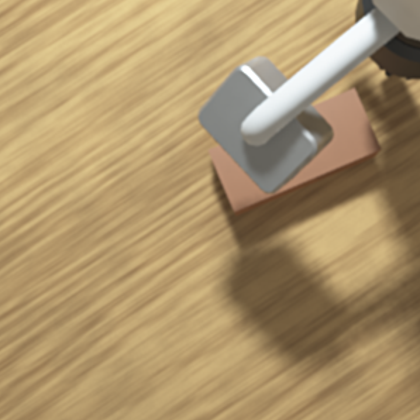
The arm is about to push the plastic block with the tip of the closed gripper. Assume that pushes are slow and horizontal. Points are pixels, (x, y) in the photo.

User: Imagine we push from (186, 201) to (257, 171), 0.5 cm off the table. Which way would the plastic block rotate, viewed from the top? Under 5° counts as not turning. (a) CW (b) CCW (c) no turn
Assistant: c
